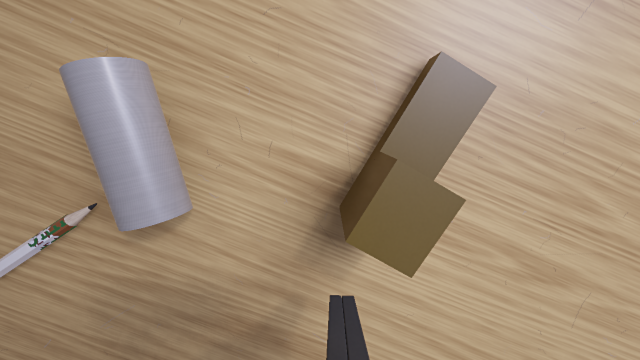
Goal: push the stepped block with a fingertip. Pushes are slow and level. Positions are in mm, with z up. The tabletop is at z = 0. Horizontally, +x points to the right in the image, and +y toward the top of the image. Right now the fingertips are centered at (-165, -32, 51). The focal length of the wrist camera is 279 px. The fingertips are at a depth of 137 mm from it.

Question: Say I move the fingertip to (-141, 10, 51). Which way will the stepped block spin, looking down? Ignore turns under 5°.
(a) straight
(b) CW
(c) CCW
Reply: a

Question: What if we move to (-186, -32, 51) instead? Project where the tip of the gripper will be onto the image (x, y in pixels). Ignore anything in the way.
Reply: (297, 307)
